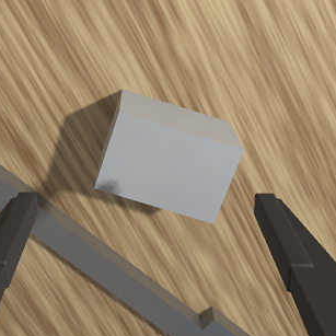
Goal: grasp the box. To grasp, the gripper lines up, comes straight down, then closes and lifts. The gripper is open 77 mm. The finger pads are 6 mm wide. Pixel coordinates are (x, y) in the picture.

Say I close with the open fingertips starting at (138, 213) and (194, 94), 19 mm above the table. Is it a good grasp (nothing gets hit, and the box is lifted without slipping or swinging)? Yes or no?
Yes
